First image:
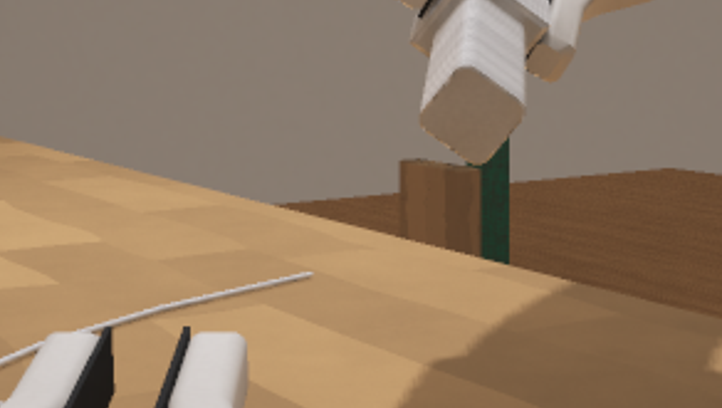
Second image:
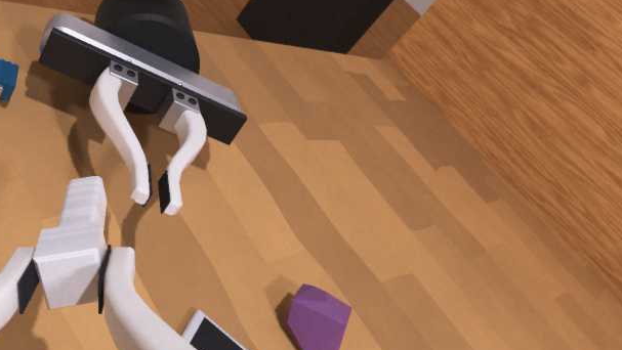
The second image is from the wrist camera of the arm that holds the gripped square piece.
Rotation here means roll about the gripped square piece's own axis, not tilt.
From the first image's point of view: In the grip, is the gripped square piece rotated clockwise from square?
Yes

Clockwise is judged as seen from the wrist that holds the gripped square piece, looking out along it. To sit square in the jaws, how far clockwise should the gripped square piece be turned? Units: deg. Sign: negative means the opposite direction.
9
